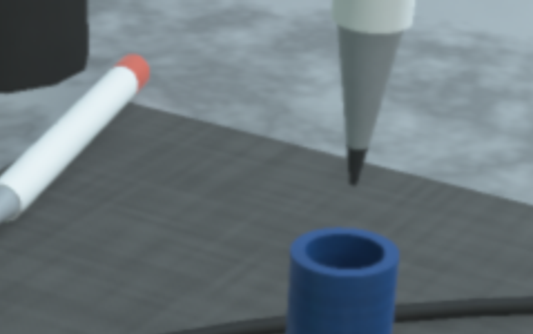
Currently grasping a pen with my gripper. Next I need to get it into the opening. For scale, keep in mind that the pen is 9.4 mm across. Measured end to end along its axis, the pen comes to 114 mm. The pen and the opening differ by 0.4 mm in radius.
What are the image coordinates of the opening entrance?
(344, 251)
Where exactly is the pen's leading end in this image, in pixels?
(353, 184)
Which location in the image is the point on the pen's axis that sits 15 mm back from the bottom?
(366, 62)
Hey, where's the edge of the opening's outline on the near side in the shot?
(343, 269)
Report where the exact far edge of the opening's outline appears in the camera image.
(346, 233)
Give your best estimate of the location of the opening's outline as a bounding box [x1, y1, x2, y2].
[304, 233, 385, 269]
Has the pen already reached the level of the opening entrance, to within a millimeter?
no
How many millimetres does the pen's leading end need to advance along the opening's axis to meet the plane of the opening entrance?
8 mm
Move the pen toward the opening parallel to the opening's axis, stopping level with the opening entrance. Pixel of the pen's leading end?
(348, 247)
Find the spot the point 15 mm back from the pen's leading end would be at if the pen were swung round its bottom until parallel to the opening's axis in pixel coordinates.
(362, 61)
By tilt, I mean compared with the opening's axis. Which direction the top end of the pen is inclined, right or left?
It is inclined to the right.
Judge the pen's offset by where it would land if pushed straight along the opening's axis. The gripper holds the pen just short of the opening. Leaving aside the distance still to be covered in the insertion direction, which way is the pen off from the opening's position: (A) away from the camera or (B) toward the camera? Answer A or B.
A
